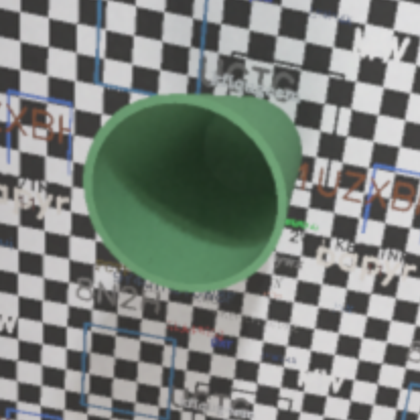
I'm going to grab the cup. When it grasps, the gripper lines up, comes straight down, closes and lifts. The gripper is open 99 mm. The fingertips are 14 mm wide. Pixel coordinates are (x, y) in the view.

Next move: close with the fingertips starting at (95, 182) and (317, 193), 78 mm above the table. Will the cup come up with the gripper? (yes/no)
yes
